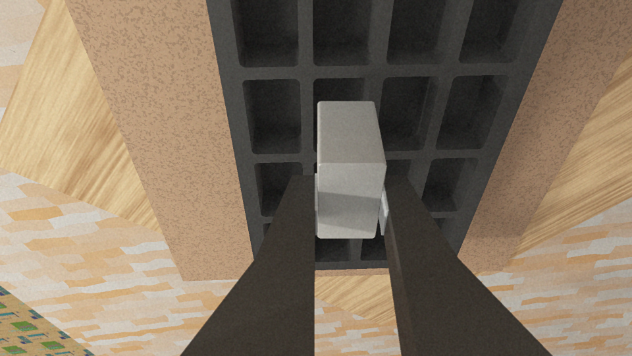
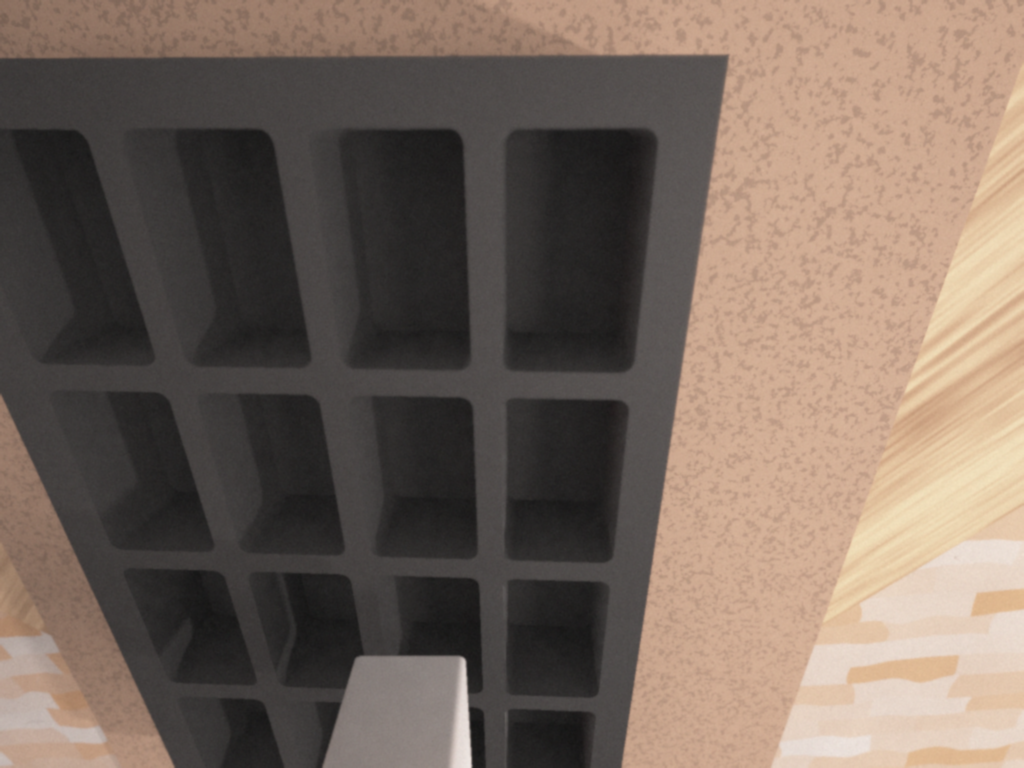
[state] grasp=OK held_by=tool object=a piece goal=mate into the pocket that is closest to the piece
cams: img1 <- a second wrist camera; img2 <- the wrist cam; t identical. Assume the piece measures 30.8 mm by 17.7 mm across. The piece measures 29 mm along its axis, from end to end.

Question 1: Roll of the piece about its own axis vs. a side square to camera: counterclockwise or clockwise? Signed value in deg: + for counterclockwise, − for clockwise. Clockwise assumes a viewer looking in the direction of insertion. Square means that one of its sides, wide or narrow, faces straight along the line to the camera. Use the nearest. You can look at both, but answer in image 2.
10

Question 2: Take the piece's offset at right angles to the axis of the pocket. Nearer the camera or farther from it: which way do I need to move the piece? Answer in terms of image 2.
Nearer the camera.

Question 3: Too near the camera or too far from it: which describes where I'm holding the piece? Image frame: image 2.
Too far from it.

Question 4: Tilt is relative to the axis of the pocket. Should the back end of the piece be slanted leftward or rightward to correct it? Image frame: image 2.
It should be slanted leftward.

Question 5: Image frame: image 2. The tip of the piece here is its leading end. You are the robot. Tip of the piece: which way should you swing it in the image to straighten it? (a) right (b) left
a
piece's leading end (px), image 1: [343, 140]
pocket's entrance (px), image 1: [339, 118]
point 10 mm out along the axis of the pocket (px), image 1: [342, 134]
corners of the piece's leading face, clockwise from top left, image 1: [317, 100], [374, 100], [366, 173], [317, 173]
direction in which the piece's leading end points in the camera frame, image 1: [0.00, -0.69, 0.73]
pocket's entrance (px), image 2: [432, 638]
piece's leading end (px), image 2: [417, 715]
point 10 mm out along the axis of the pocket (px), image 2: [422, 686]
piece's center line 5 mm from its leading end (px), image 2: [412, 746]
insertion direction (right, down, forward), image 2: [0.04, -0.43, 0.90]
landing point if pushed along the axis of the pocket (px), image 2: [432, 642]
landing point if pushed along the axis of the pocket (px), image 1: [340, 115]
